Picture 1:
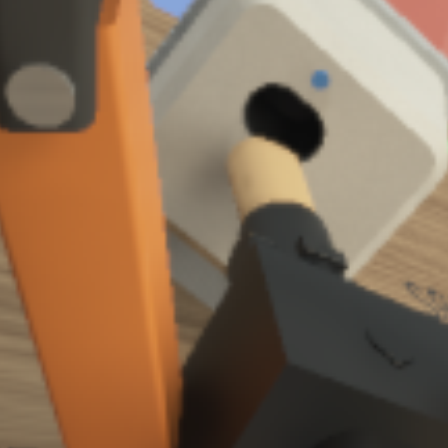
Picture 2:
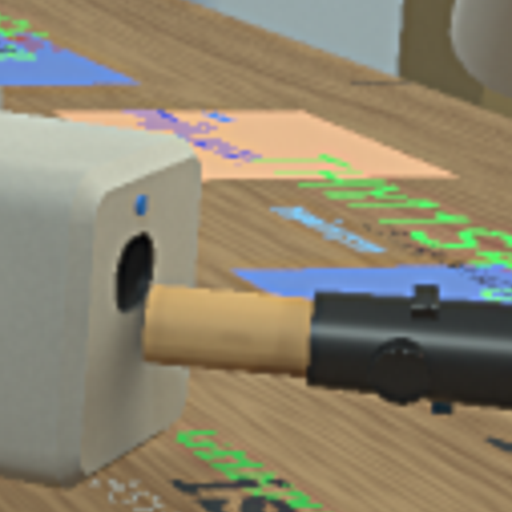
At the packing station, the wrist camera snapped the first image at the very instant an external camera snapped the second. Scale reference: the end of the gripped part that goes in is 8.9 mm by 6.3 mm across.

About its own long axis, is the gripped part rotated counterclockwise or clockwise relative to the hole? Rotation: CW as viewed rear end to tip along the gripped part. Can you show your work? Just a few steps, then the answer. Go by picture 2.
Across its tip, its midline runs from (147, 353) to (149, 294)
Matched to the hole, that would run from (146, 354) to (150, 292)
So it's rolled about 10° counterclockwise
So: counterclockwise
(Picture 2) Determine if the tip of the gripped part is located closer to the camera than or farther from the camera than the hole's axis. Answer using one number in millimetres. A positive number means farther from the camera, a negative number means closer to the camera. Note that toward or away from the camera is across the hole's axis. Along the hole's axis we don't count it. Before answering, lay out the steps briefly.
Picture 2: tip at (148, 323), hole at (134, 272)
Picture 1: tip at (263, 166), hole at (283, 124)
Let g be the gap along the axis, d the offset away from picture 2's camera, and s the offset downward in picture 2
s ≈ 4.5 mm
In picture 2 it looks 1.9 mm out along the axis: 0.94 g + 0.35 d = 1.9
In picture 1 it looks -1.4 mm across the axis (right is positive): 0.73 d - 0.68 s = -1.4
Solving: g = 1.2 mm, d = 2.3 mm
So: 2.3
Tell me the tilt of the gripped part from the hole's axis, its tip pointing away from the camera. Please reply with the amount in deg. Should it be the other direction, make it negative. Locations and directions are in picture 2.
-15
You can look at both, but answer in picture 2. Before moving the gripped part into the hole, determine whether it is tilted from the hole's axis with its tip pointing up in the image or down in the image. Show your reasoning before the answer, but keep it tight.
Tip at (148, 323)
30 mm back along its center line: (475, 353)
If it were straight, that would be at (462, 376)
The difference has a component of 24.6 px up in the image
At about 11.15 px/mm, that's 24.6 / 11.15 = 2.2 mm
Its rear end leans asin(2.2 / 30) = 4° that way, so its tip points down in the image
So: down
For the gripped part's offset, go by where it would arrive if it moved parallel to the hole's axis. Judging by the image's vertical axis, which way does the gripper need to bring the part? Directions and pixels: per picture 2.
Up
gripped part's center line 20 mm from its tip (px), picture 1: (291, 263)
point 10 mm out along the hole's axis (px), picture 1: (278, 155)
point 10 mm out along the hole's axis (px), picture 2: (236, 289)
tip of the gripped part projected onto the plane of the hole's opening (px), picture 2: (135, 321)
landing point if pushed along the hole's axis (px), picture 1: (264, 162)
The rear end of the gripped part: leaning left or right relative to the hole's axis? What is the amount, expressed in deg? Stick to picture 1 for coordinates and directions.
14° right
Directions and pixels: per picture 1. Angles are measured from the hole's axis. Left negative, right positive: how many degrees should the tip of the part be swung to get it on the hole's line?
14°
